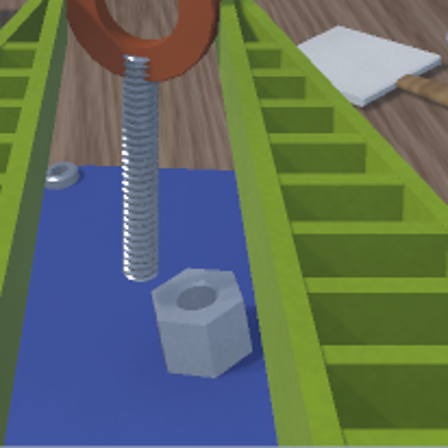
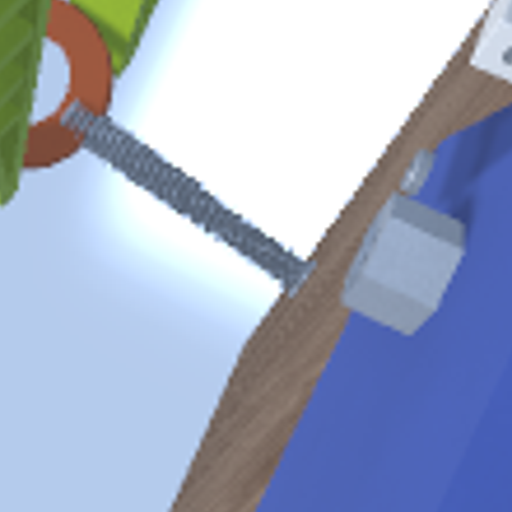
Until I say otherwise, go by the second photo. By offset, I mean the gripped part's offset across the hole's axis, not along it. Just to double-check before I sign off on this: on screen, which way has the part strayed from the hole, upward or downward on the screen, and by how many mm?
Downward, 6 mm

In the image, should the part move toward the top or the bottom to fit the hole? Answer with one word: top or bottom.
top

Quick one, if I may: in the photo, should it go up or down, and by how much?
Up, 6 mm

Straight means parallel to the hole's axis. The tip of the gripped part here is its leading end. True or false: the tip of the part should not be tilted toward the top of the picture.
False

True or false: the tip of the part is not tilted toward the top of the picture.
True

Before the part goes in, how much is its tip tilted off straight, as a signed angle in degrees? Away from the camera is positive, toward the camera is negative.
-4°

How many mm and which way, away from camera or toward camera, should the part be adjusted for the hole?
3 mm away from the camera.
